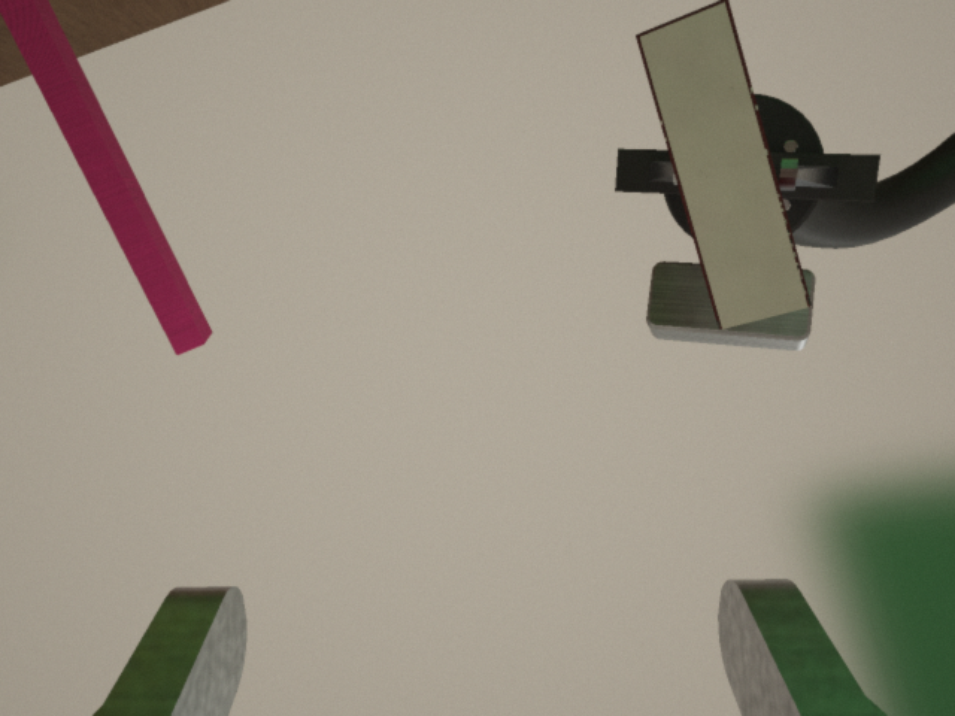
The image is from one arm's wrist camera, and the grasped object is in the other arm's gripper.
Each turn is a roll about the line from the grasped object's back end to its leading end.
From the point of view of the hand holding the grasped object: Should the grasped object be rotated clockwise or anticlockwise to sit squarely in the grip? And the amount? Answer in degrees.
20.7° anticlockwise
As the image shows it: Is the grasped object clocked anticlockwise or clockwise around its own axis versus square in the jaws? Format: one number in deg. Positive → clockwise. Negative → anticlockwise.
-20.7
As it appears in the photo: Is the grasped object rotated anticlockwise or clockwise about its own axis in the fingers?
anticlockwise
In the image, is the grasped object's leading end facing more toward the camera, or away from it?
toward
